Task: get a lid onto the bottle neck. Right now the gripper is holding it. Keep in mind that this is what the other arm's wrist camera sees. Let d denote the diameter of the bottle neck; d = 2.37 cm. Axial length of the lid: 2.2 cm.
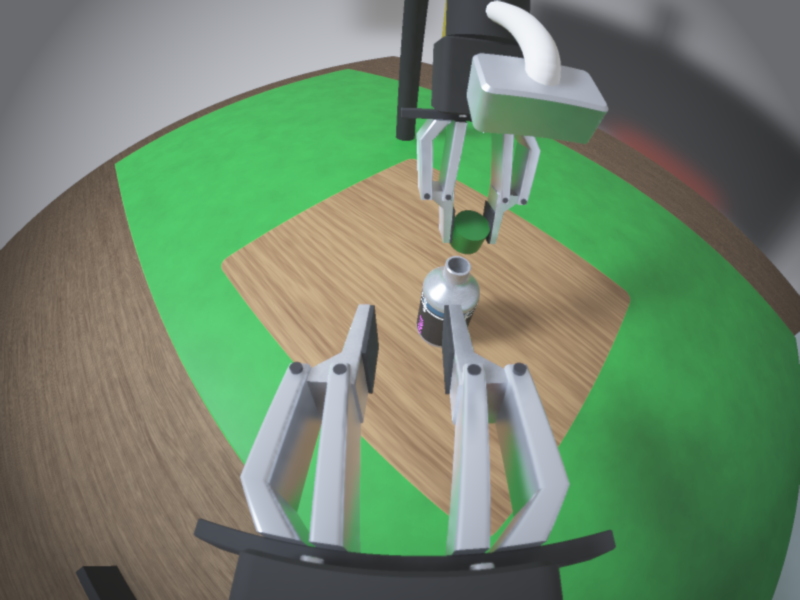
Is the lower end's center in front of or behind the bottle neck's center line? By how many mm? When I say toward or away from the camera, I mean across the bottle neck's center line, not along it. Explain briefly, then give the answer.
Lower end at [464, 239], bottle neck at [458, 265]
Gap along the axis ≈ 33.5 mm
Pushed straight on, it lands at [457, 266]
Its miss has a component of 1.7 px toward the viewer
Scale that way ≈ 0.79 px/mm
Offset = 1.7 / 0.79 = 2.2 mm
Answer: in front, 2.2 mm

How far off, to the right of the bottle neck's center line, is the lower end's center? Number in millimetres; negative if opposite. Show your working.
Lower end at [464, 239], bottle neck at [458, 265]
Gap along the axis ≈ 33.5 mm
Pushed straight on, it lands at [457, 266]
Its miss has a component of 0.5 px to the left
Scale that way ≈ 1.11 px/mm
Offset = 0.5 / 1.11 = 0.5 mm
Answer: -0.5

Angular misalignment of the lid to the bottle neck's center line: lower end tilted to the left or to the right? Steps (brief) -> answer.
Lower end at [464, 239]
20 mm back along its center line: [471, 226]
If it were straight, that would be at [469, 221]
The difference has a component of 2.8 px to the right
At about 1.29 px/mm, that's 2.8 / 1.29 = 2.2 mm
Its upper end leans asin(2.2 / 20) = 6° that way, so its lower end points to the left
Answer: left

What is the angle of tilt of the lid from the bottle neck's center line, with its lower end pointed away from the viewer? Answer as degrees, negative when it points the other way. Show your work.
If it were straight, the lid would be seen about 49° from end-on
It's seen about 36° from end-on
Its upper end leans 49 - 36 = 13° toward the viewer, so its lower end points away from the viewer
Answer: +13

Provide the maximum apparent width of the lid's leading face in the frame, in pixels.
35 px

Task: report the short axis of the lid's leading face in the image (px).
28 px

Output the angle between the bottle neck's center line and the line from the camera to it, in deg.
44 degrees

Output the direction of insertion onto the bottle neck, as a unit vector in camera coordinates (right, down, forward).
[-0.05, 0.59, 0.81]
